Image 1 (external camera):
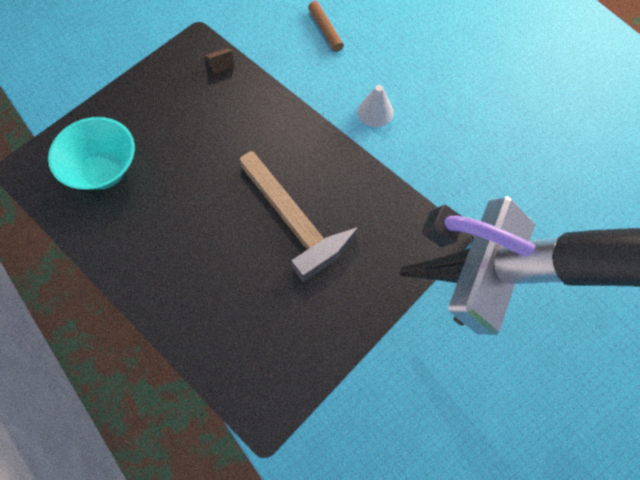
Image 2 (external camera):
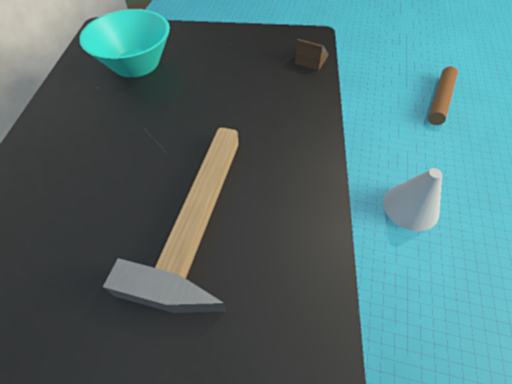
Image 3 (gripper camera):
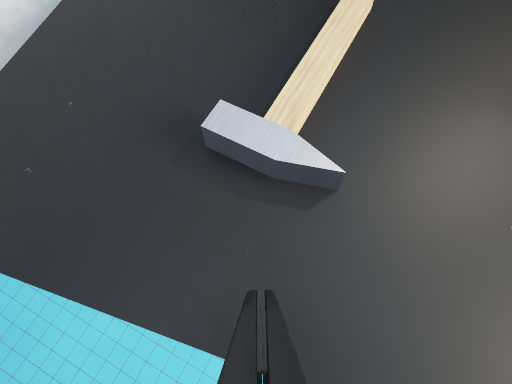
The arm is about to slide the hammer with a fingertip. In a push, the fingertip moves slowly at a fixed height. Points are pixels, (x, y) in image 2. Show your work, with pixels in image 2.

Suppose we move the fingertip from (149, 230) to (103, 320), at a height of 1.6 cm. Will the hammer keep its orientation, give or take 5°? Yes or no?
Center of mass: (164, 277)
Looking along the push, its line passes 3.0 cm right of the center of mass.
Pushing on the right turns it counterclockwise.
Answer: No
